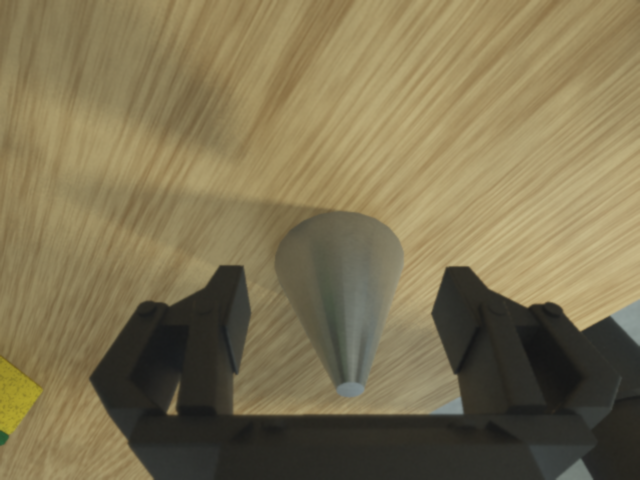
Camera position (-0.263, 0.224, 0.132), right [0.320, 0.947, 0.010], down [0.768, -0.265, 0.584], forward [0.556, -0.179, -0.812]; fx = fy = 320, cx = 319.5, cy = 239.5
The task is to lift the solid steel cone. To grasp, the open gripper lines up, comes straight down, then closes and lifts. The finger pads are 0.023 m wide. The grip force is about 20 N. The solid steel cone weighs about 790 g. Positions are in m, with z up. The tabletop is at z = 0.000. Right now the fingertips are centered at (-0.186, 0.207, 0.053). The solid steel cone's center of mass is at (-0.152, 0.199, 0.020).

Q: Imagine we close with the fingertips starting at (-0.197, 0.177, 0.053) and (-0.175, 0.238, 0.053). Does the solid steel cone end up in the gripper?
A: No
